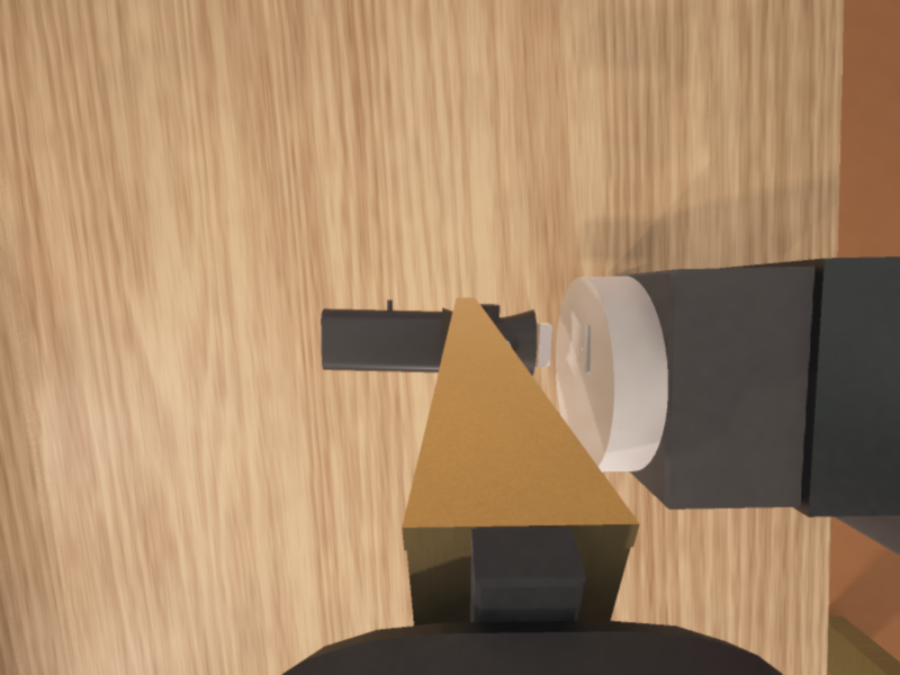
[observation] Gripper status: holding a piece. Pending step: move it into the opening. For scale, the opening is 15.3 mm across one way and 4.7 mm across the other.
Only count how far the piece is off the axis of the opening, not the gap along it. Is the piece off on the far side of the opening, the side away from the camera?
Yes
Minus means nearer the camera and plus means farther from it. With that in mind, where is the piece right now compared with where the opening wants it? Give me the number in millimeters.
+14.0 mm
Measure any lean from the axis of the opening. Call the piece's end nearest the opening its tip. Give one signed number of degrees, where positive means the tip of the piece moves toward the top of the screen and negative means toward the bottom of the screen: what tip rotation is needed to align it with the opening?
2.5
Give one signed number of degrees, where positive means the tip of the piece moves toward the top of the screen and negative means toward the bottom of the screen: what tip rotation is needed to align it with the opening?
2.5
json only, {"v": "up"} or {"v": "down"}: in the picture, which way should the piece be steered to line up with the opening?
{"v": "down"}
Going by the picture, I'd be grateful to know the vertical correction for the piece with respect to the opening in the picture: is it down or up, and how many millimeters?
Down, 1.8 mm
